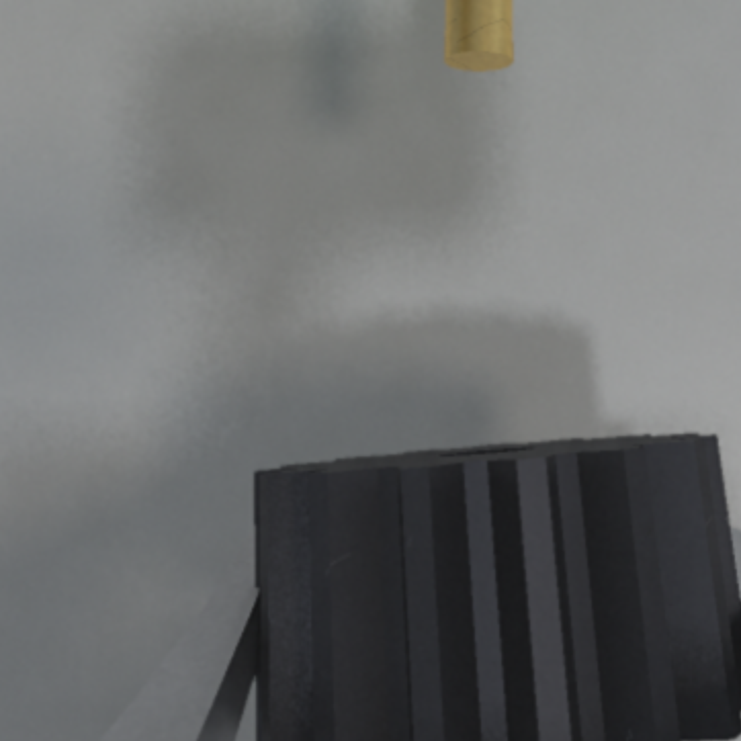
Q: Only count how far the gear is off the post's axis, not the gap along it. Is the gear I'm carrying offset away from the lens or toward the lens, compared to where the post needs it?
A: It's offset away from the lens.
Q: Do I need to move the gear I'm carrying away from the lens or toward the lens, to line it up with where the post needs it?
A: I need to move it toward the lens.
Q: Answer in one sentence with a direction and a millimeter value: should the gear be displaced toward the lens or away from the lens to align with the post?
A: It should be displaced 2.8 mm toward the lens.
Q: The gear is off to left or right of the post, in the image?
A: Right
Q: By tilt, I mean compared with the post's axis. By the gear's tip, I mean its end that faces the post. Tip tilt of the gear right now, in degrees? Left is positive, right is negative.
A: +5°
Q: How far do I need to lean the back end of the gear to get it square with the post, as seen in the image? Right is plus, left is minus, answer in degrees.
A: -5°
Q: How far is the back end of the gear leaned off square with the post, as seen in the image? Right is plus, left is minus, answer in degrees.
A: 5°
